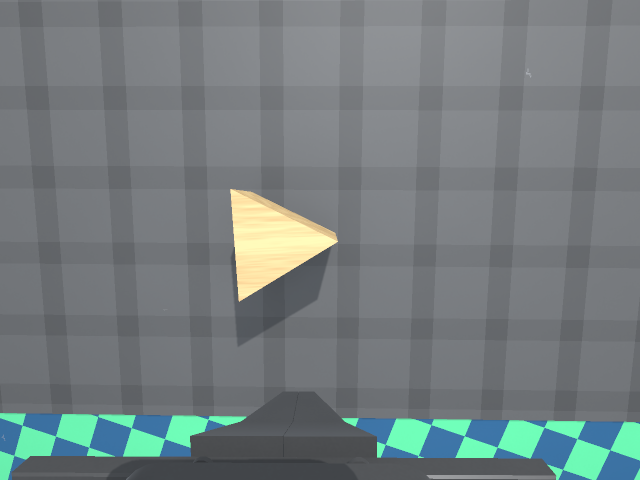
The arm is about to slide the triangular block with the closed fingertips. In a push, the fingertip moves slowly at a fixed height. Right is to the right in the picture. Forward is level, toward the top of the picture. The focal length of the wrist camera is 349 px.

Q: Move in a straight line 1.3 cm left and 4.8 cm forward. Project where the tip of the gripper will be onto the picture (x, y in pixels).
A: [261, 265]

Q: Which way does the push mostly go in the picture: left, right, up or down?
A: up

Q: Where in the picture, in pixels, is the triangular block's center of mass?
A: [276, 239]

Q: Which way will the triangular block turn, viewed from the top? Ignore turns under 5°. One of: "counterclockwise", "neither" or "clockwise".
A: clockwise

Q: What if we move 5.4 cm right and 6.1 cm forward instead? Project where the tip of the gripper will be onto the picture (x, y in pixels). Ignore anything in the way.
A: [452, 228]
